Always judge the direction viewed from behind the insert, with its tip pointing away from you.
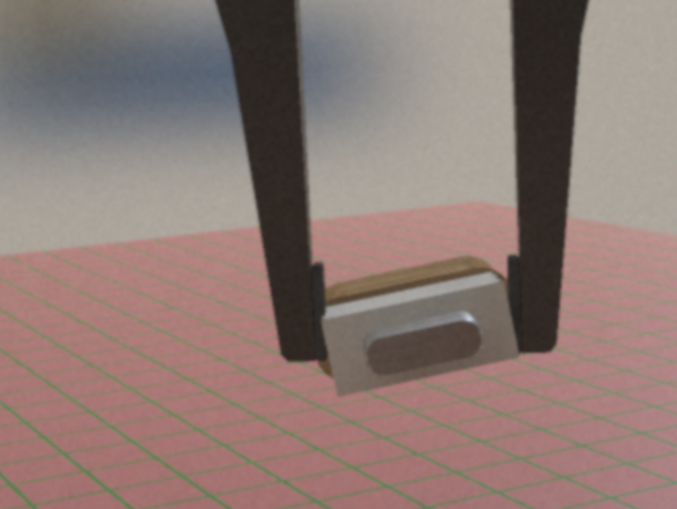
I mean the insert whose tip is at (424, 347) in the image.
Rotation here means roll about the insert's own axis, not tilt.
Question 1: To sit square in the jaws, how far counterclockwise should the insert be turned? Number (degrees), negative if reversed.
10
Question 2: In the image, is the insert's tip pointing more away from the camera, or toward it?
Toward
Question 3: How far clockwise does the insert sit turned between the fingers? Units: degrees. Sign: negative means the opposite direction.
10
